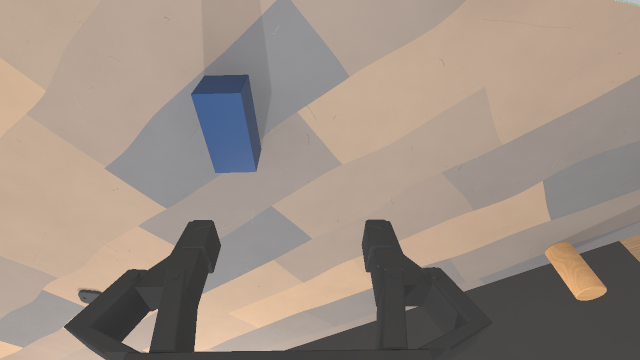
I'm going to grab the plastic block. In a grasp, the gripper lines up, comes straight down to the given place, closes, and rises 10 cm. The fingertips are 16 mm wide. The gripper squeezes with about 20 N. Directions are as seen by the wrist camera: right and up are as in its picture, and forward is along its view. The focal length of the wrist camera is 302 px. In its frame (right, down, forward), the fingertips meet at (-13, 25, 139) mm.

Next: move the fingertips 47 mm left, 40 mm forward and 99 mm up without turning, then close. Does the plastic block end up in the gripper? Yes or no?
No

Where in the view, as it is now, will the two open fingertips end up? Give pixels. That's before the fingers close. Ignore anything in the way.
(161, 54) and (275, 55)

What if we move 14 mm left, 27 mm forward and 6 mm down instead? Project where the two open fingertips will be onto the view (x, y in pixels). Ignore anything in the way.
(208, 236) and (330, 235)

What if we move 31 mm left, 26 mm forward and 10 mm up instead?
(177, 207) and (300, 207)

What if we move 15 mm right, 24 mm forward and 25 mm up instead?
(261, 178) and (385, 178)

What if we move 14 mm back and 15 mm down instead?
(206, 277) and (368, 275)
